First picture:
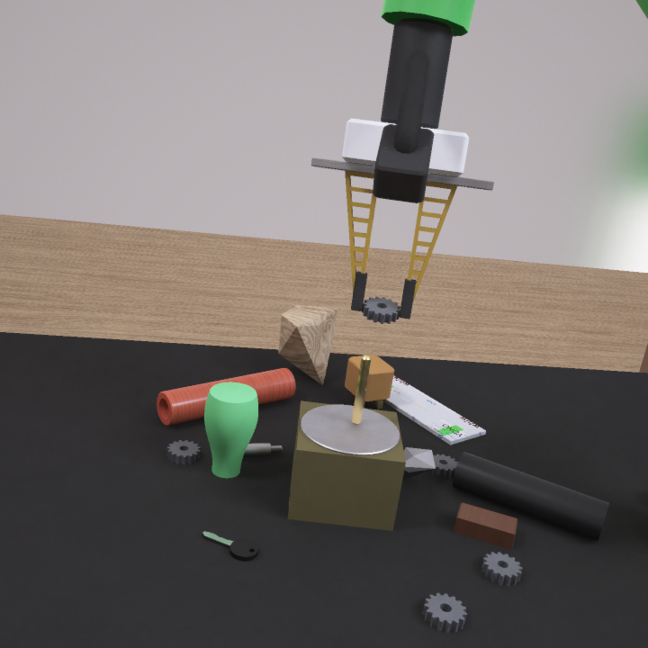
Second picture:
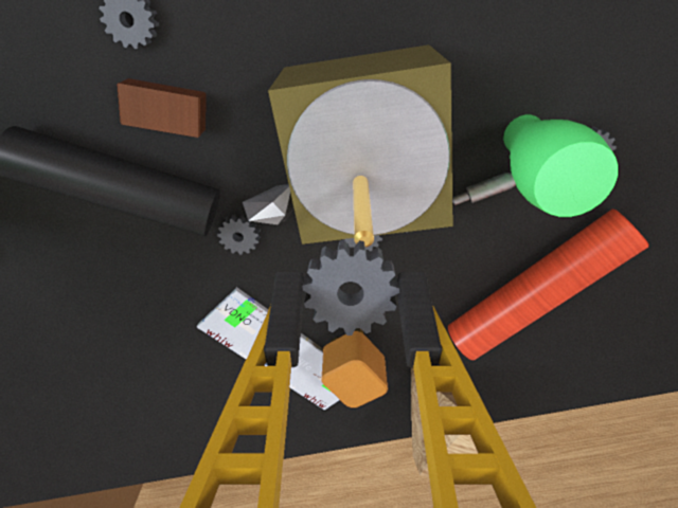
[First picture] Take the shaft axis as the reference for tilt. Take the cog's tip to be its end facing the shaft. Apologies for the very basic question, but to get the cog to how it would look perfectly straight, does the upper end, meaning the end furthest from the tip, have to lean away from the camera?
Yes

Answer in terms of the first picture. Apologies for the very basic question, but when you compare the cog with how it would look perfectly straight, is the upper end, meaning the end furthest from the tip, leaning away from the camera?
No

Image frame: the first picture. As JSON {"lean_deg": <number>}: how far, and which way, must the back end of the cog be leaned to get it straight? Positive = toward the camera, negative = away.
{"lean_deg": -10}

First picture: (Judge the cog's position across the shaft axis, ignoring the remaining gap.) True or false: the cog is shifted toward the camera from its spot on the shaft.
True

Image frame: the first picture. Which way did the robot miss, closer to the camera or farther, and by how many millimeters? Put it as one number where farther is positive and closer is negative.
-7.7 mm

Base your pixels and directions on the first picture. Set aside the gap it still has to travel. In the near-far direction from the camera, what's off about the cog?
It's too near the camera.

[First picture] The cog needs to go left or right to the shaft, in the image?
Left
